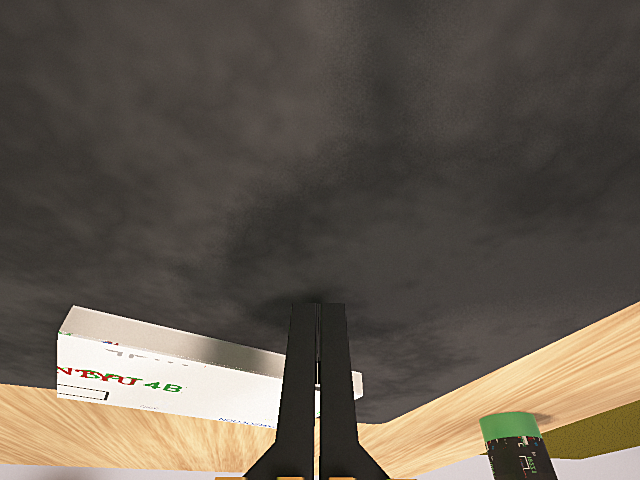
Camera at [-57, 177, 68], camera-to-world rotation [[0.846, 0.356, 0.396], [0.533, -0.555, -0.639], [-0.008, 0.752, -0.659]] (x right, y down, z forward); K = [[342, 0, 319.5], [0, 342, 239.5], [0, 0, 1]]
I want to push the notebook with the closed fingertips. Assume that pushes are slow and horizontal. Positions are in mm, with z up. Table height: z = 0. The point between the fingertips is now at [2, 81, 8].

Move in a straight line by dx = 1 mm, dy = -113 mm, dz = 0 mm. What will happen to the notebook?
It slides, and turns clockwise by about 20° (seen from above).

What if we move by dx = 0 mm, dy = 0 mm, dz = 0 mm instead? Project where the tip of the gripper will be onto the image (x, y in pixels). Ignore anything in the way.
[319, 318]

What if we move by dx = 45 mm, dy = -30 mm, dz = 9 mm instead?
[367, 389]
